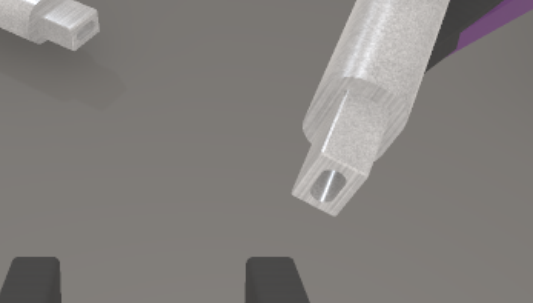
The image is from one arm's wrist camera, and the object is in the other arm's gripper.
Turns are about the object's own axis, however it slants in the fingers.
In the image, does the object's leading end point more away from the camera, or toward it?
Toward
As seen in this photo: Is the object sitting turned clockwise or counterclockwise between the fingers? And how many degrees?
20 degrees clockwise
